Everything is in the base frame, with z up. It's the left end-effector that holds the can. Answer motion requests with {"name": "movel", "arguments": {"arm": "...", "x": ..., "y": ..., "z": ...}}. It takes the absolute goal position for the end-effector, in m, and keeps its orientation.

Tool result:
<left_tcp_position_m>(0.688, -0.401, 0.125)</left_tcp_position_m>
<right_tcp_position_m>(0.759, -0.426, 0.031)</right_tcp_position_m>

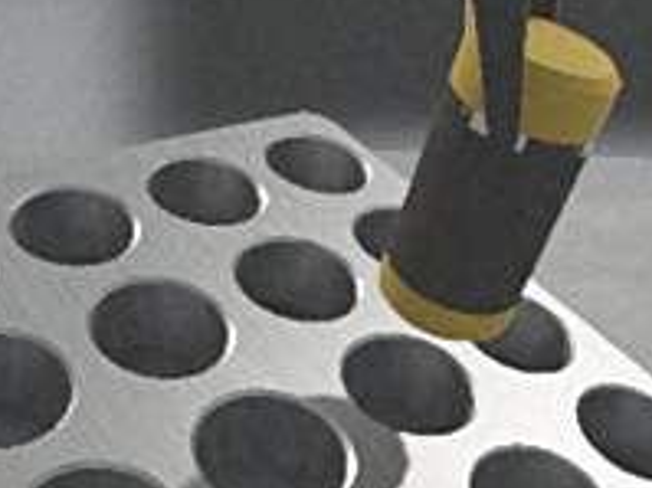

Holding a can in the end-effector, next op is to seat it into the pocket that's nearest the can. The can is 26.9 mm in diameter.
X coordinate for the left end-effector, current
0.688
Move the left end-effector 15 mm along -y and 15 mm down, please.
{"name": "movel", "arguments": {"arm": "left", "x": 0.688, "y": -0.416, "z": 0.110}}
